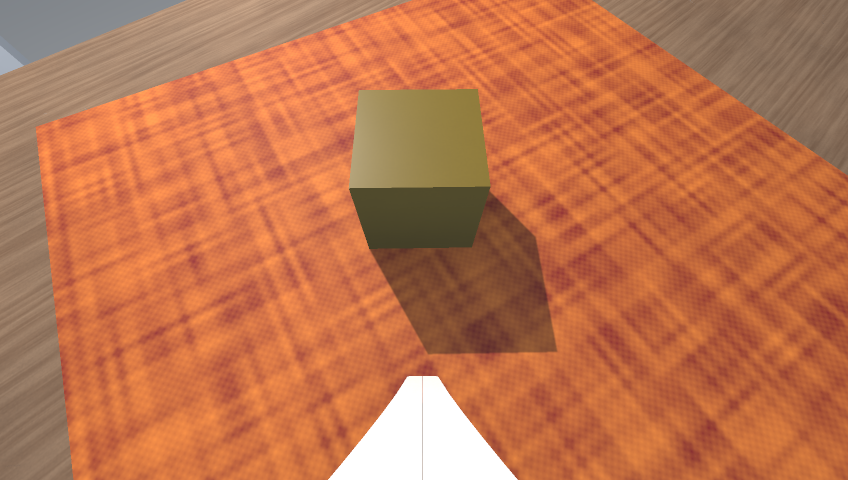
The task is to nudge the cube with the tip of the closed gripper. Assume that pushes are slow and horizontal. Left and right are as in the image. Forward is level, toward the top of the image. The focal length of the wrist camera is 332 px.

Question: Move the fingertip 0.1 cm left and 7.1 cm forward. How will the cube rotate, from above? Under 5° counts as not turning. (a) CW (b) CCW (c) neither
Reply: c

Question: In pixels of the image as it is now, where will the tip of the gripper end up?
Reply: (420, 195)

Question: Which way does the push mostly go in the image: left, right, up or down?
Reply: up
